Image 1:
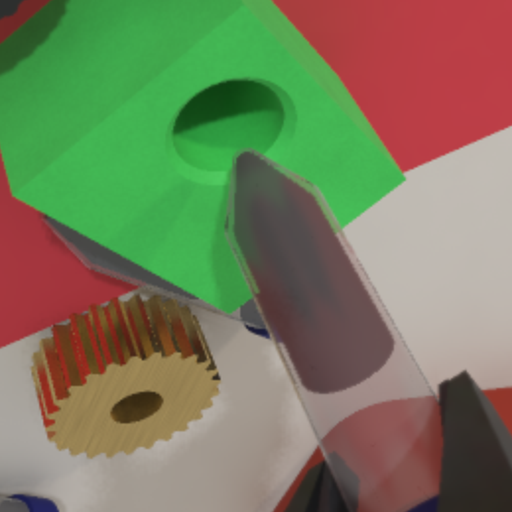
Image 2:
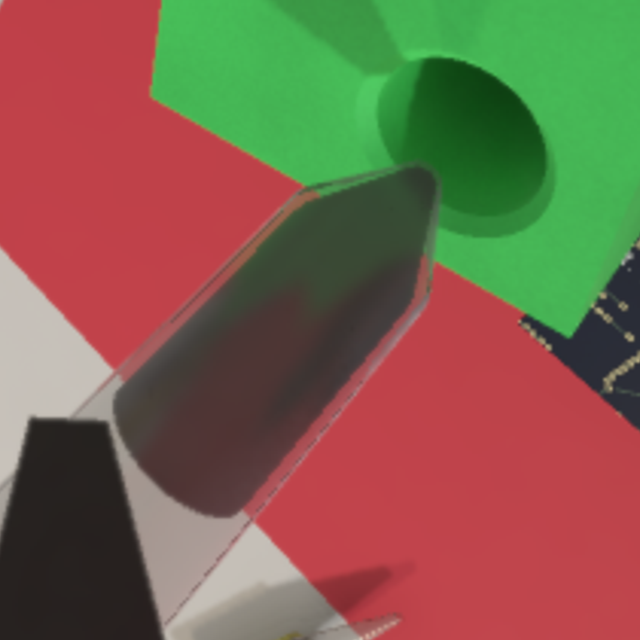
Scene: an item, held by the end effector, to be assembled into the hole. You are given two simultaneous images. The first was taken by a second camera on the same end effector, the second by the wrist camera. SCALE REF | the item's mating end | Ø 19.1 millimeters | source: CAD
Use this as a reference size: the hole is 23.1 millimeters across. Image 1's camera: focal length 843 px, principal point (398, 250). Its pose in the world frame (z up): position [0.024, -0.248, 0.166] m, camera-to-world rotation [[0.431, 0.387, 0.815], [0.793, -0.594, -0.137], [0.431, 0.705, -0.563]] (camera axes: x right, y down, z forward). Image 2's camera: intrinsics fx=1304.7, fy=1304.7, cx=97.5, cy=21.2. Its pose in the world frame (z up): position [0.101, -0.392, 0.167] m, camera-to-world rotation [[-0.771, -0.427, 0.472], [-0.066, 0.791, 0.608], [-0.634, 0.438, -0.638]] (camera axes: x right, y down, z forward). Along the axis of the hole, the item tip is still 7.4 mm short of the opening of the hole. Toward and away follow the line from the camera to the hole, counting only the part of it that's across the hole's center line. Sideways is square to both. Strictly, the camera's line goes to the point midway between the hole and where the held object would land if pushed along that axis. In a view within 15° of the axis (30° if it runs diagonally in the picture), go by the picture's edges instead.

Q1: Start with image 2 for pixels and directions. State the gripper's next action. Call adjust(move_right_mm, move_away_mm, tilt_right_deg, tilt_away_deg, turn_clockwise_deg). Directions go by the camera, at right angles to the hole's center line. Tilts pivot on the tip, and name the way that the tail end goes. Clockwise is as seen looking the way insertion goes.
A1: adjust(-0.2, 0.0, 0, 0, 0)
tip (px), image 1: (244, 157)
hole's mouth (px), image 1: (233, 133)
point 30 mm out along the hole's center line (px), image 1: (287, 239)
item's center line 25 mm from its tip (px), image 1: (290, 248)
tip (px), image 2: (424, 177)
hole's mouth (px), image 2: (450, 145)
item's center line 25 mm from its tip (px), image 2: (317, 295)
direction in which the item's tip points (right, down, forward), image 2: [0.63, -0.44, 0.64]
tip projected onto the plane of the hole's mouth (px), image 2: (452, 146)
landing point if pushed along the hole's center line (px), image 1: (232, 133)
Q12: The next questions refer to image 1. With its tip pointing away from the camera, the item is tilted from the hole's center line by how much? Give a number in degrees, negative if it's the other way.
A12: 0
